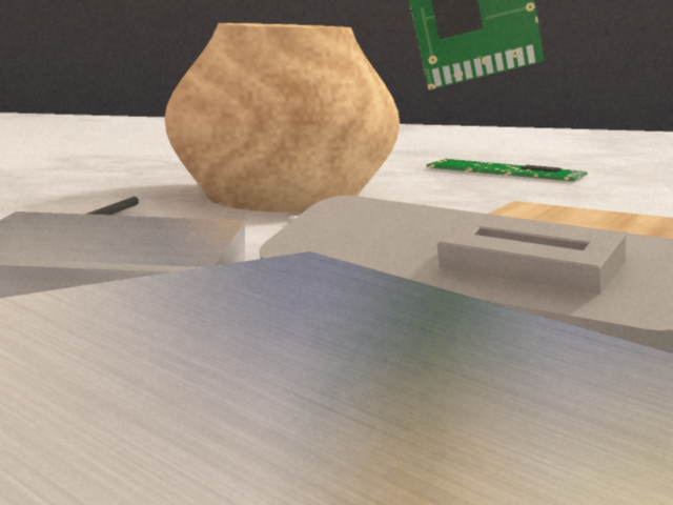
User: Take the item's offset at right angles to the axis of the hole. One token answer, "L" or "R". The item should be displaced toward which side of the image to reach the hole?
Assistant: R
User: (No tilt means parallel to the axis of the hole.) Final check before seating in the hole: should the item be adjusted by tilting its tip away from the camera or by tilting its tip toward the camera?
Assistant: It should be adjusted by tilting its tip 7° toward the camera.
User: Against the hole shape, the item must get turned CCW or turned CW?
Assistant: CW
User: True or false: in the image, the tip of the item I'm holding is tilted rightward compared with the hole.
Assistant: True
